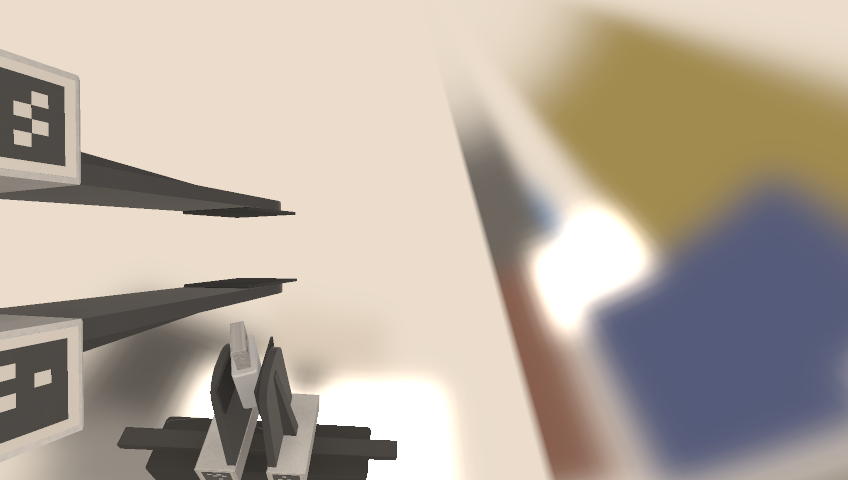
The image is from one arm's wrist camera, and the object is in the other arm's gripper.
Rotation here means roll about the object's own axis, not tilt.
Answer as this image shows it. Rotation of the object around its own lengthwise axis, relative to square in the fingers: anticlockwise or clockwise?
Anticlockwise
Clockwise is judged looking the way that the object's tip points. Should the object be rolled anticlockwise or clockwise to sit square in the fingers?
Anticlockwise
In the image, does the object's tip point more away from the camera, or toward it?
Toward
